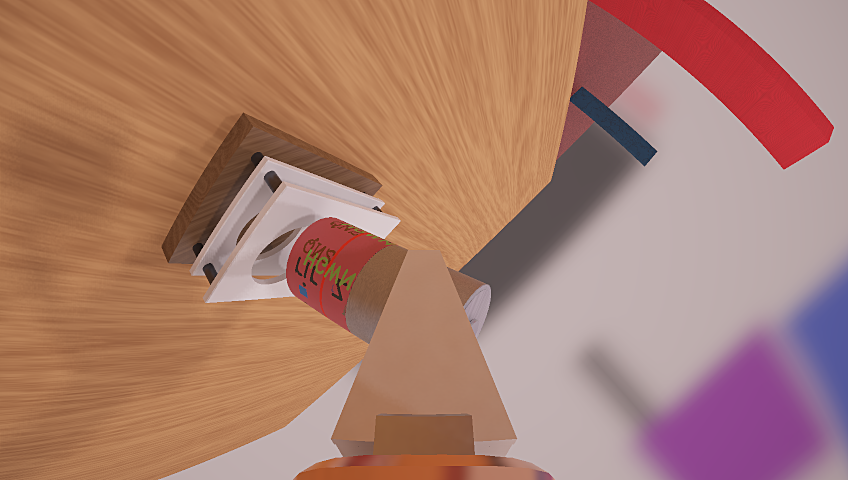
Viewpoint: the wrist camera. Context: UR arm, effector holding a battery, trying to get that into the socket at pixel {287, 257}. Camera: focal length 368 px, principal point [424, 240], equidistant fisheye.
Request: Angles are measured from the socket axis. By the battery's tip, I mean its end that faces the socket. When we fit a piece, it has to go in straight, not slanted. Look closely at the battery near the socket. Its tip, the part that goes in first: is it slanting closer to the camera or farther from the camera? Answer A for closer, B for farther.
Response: B
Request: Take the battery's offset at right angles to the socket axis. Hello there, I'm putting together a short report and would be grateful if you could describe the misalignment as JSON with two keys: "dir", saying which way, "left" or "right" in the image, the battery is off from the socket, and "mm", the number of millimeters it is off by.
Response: {"dir": "right", "mm": 10}
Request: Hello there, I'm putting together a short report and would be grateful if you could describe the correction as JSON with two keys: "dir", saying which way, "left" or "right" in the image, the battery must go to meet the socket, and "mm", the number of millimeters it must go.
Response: {"dir": "left", "mm": 10}
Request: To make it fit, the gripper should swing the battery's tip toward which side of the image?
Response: Right
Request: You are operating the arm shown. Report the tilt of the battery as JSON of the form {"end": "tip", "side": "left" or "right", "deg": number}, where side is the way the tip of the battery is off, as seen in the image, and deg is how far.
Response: {"end": "tip", "side": "left", "deg": 18}
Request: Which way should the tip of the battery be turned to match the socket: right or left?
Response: Right
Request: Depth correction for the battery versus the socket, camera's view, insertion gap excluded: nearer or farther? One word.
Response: farther
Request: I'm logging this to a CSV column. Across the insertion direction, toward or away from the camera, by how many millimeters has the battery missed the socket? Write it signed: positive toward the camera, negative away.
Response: 12
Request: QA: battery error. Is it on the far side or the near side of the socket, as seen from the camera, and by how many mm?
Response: Near side, 12 mm
